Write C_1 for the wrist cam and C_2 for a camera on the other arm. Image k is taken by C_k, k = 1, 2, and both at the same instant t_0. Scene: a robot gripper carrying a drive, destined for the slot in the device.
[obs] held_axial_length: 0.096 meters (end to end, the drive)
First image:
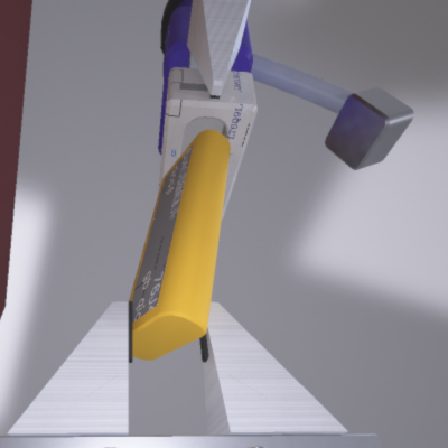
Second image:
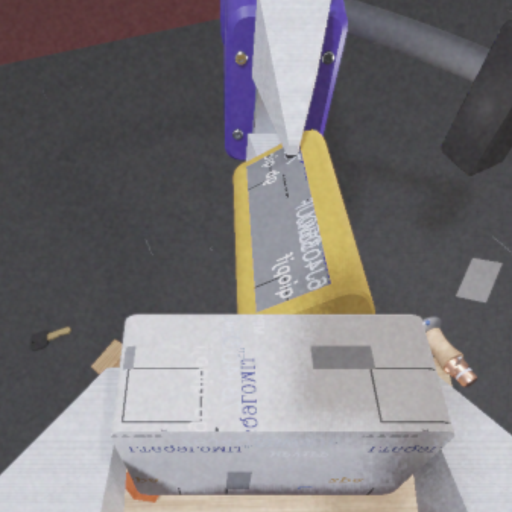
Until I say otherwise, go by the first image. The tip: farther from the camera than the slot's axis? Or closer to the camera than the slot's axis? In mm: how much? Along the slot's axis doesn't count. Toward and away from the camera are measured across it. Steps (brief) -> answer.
The first image: tip at (193, 166), slot at (199, 162)
The second image: tip at (304, 330), slot at (286, 360)
Let g be the gap along the axis, d the offset away from the first image's camera, and s the offset to the right in the first image
s ≈ -2.9 mm
In the first image it looks 1.5 mm out along the axis: 0.57 g + 0.82 d + 0.01 s = 1.5
In the second image it looks 8.2 mm out along the axis: 0.83 g + 0.19 d + 0.52 s = 8.2
Solving: g = 13.4 mm, d = -7.5 mm
Answer: Closer, 7.5 mm
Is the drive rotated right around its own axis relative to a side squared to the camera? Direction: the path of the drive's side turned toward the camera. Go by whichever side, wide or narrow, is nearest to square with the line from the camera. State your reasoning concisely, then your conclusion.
Across its tip, its midline runs from (181, 157) to (206, 175)
Square to the camera, that would run from (178, 163) to (209, 169)
So it's rolled about 27° right
Answer: Yes
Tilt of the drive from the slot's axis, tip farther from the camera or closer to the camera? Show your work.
Tip at (193, 166)
50 mm back along its center line: (177, 242)
If it were straight, that would be at (193, 244)
The difference has a component of 2.3 px closer to the camera
At about 1.73 px/mm, that's 2.3 / 1.73 = 1.3 mm
Its back end leans asin(1.3 / 50) = 1° that way, so its tip points farther from the camera
Answer: Farther
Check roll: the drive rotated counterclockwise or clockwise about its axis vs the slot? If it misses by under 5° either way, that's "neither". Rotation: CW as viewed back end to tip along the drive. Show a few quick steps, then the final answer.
Across its tip, its midline runs from (181, 157) to (206, 175)
Matched to the slot, that would run from (178, 164) to (209, 169)
So it's rolled about 28° clockwise
Answer: Clockwise
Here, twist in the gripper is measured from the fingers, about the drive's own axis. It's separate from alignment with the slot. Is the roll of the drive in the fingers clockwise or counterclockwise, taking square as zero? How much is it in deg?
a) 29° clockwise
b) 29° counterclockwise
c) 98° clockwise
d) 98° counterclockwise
a
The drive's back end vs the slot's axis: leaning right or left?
Left
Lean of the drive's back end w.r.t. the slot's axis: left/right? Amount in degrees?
Left, 7°
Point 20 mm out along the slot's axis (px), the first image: (200, 188)
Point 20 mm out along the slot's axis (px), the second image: (281, 303)
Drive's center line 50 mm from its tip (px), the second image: (289, 230)
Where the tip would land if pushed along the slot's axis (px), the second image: (309, 369)
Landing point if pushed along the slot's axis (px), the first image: (194, 149)
